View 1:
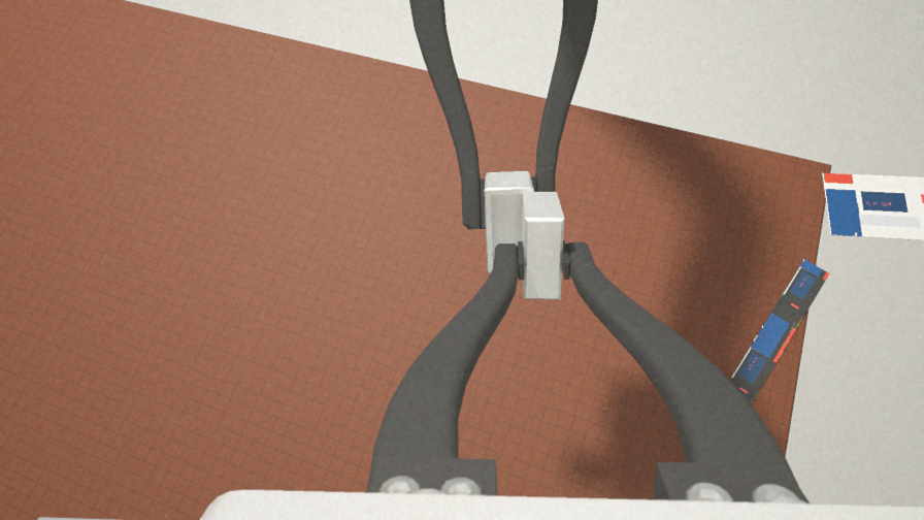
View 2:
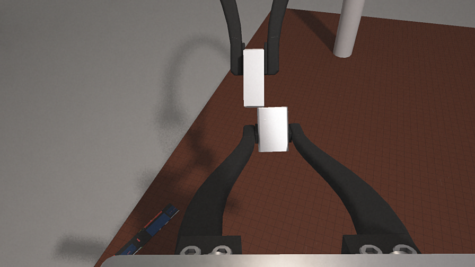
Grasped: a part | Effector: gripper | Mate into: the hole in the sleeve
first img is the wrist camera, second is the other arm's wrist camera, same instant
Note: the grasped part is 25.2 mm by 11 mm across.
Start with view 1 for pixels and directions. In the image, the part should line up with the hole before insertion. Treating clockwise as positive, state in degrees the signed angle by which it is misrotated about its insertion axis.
+1.7°
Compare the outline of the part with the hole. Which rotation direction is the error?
Clockwise
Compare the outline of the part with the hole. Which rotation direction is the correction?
Counterclockwise
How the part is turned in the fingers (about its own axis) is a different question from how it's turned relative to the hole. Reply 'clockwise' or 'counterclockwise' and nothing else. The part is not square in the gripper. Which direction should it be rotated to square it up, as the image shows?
counterclockwise
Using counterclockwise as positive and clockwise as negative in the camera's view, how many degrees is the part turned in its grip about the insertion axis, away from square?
-1.7°
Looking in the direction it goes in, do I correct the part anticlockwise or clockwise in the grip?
anticlockwise
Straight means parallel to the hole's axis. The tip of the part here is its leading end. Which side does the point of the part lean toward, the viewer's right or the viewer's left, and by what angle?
The viewer's right, 1.7°
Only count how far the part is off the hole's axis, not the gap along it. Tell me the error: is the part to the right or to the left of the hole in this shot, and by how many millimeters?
To the right, 9.7 millimeters
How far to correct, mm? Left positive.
9.7 mm
